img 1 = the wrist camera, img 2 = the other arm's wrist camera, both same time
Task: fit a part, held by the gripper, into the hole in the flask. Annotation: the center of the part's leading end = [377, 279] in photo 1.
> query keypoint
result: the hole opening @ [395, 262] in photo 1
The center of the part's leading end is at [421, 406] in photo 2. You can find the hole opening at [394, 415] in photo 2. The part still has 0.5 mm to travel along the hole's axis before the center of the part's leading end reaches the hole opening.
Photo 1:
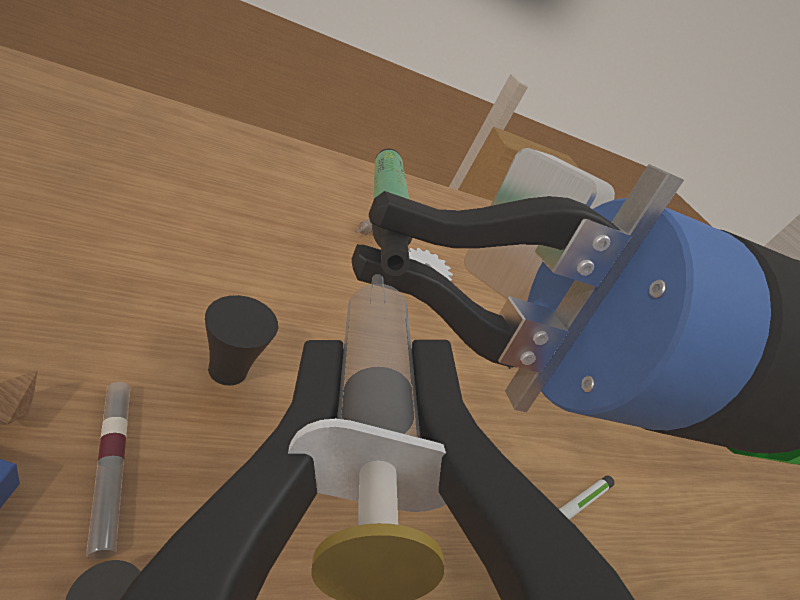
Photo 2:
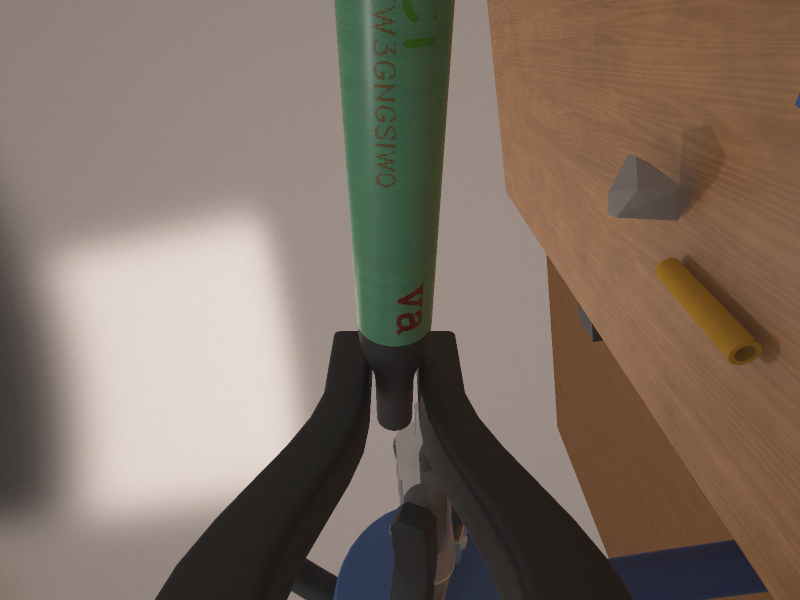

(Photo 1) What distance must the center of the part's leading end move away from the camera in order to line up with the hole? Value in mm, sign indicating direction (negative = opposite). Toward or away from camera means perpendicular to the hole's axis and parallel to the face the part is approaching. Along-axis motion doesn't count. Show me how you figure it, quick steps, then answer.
Photo 1: tip at [377, 279], hole at [395, 262]
Photo 2: tip at [421, 406], hole at [394, 415]
Let g be the gap along the axis, d the offset away from photo 1's camera, and s the offset to the right in photo 1
s ≈ -4.6 mm
In photo 1 it looks 3.8 mm out along the axis: 0.4 g + 0.91 d + 0.04 s = 3.8
In photo 2 it looks -1.9 mm out along the axis: 0.58 g + 0.31 d + 0.75 s = -1.9
Solving: g = 0.4 mm, d = 4.2 mm
Final answer: -4.2
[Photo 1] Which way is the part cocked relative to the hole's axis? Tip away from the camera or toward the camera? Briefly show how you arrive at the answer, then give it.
Tip at [377, 279]
50 mm back along its center line: [377, 429]
If it were straight, that would be at [376, 413]
The difference has a component of 16.5 px away from the camera
At about 4.66 px/mm, that's 16.5 / 4.66 = 3.5 mm
Its rear end leans asin(3.5 / 50) = 4° that way, so its tip points toward the camera
Final answer: toward
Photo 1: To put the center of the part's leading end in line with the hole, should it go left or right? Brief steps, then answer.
Tip at [377, 279], hole at [395, 262]
Gap along the axis ≈ 0.5 mm
Pushed straight in, it lands at [377, 278]
Its miss has a component of 18.3 px left
Scale that way ≈ 3.98 px/mm
Offset = 18.3 / 3.98 = 4.6 mm
Final answer: right
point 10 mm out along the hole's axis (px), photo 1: [396, 280]
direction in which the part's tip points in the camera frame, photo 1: [-0.03, -0.54, 0.84]
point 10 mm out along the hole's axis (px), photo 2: [394, 442]
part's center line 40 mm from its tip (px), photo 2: [425, 501]
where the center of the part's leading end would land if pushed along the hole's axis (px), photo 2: [421, 405]
